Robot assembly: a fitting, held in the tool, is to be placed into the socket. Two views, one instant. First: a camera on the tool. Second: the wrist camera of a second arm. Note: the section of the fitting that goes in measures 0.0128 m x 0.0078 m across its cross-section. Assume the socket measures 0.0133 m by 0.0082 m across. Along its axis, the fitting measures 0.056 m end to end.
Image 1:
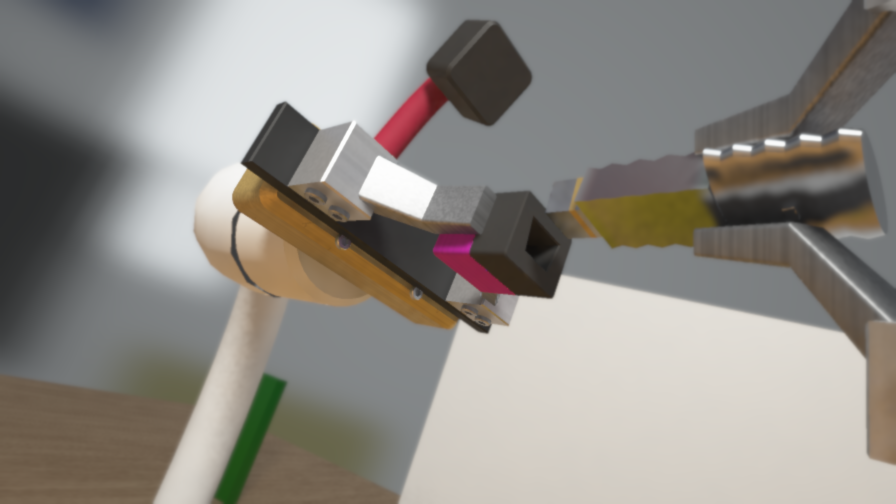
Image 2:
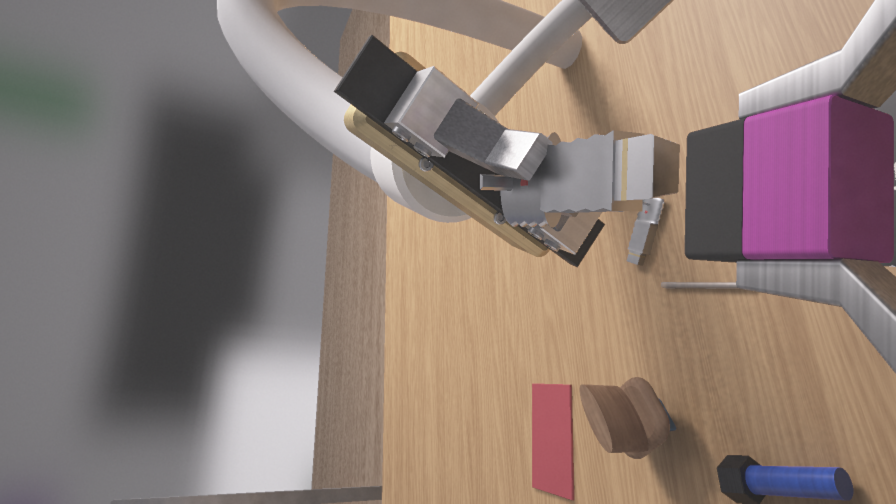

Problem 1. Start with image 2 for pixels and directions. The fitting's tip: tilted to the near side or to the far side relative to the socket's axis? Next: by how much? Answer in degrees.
near side, 1°
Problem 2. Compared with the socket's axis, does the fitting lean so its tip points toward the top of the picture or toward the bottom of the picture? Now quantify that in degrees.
down, 4°
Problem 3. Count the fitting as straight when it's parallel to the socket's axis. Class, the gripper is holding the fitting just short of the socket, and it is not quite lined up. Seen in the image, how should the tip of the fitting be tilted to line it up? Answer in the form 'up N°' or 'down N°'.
up 4°
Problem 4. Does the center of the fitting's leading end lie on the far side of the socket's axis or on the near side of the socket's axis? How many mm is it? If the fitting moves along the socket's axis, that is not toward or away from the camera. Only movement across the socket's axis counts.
near side, 3.5 mm
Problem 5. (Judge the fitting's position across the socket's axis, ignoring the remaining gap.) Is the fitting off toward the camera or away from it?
toward
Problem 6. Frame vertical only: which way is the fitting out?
Toward the top
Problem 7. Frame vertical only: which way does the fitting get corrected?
Toward the bottom
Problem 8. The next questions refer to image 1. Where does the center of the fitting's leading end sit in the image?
(561, 212)
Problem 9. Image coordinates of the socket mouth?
(542, 246)
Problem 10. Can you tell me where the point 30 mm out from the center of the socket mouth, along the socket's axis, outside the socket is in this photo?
(665, 248)
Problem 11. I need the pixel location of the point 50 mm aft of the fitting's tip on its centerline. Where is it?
(824, 189)
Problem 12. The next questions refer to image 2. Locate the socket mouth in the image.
(716, 200)
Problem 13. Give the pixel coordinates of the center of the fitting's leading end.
(666, 167)
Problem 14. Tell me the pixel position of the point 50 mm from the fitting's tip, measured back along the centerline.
(522, 183)
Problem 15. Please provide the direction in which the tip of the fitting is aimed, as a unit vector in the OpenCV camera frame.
[0.45, 0.05, -0.89]
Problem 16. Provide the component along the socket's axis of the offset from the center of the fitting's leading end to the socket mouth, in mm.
7.4 mm
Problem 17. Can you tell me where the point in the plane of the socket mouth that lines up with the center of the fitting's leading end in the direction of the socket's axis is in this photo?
(699, 160)
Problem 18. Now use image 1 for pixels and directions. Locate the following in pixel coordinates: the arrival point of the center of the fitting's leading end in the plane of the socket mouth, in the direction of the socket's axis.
(534, 213)
